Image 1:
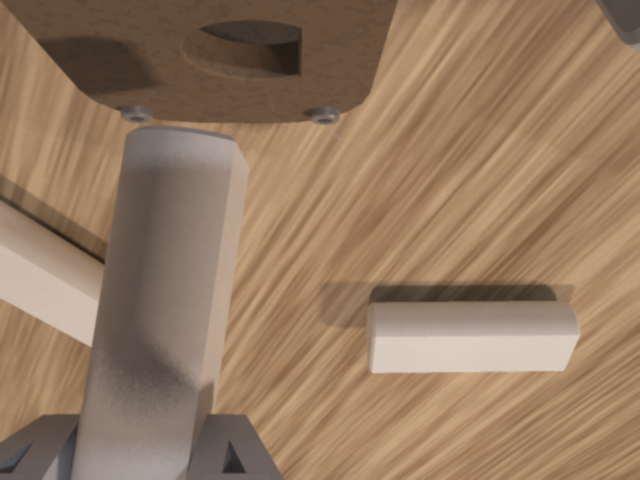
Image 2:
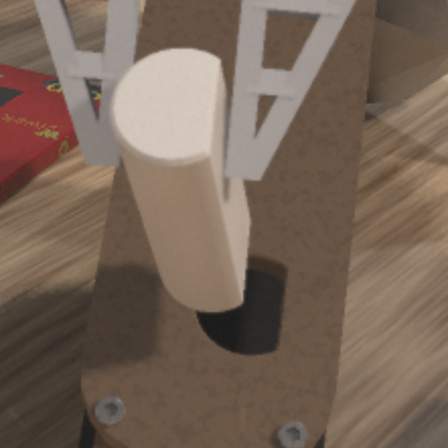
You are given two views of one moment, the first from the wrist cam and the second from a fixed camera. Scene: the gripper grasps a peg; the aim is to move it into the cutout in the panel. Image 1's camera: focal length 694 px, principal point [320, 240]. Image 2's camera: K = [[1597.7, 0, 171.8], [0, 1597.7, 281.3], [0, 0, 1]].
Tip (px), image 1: [202, 145]
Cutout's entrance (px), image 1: [256, 54]
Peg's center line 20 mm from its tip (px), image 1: [174, 331]
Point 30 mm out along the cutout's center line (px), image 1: [252, 327]
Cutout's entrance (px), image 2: [249, 304]
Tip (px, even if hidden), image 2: [215, 262]
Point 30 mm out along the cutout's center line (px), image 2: [261, 206]
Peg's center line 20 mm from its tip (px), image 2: [199, 197]
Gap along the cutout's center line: 10.6 mm
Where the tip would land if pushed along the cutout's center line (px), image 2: [212, 294]
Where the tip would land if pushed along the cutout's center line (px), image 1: [204, 50]
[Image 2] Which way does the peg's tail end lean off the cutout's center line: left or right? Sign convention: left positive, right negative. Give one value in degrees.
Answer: 8
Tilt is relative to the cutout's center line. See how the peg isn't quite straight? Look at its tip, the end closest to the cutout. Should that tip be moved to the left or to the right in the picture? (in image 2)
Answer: Left
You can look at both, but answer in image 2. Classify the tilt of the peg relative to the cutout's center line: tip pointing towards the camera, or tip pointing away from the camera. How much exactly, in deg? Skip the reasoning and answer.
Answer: 2° away
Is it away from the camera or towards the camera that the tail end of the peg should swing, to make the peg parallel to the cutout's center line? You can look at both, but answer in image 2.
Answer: Away
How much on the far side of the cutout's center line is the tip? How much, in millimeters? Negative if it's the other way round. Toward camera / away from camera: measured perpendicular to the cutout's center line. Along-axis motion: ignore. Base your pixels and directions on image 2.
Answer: 1.0
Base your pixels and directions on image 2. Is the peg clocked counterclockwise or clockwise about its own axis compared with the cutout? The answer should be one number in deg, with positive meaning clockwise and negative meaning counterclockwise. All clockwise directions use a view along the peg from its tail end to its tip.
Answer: -2
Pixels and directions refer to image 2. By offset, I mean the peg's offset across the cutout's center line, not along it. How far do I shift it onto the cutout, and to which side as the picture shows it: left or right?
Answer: 5.6 mm to the right
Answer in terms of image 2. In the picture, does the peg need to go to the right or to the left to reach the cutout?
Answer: It needs to go to the right.
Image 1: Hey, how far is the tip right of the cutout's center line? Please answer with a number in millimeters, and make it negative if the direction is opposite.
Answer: -5.7
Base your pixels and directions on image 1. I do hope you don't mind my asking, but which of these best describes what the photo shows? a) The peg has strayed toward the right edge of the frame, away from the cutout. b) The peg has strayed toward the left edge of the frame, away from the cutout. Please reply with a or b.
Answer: b
